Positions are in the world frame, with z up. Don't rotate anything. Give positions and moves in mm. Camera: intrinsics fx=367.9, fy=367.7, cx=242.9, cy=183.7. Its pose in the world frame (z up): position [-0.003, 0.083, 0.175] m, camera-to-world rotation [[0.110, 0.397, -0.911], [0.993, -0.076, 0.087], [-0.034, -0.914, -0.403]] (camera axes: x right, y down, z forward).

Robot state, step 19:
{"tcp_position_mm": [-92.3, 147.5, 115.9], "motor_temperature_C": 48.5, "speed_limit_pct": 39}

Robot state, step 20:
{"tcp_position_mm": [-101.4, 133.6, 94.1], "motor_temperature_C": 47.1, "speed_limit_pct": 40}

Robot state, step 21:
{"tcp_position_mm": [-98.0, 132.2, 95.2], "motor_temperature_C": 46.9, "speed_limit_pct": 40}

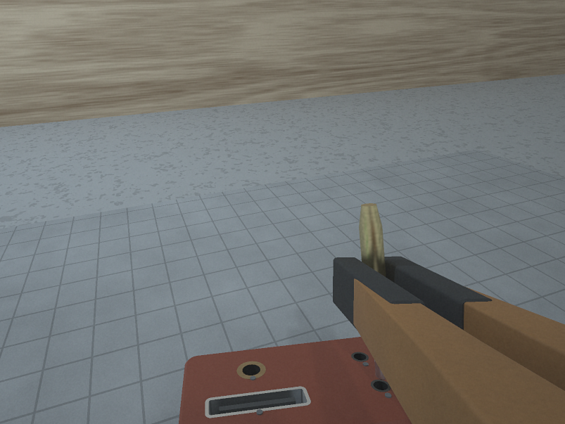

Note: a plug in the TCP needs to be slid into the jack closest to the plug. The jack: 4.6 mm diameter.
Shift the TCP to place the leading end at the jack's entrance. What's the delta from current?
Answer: [0.4, -0.2, -3.6]
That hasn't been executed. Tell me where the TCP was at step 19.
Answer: [-92.3, 147.5, 115.9]
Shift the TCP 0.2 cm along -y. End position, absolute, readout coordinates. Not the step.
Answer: [-98.0, 130.2, 95.2]
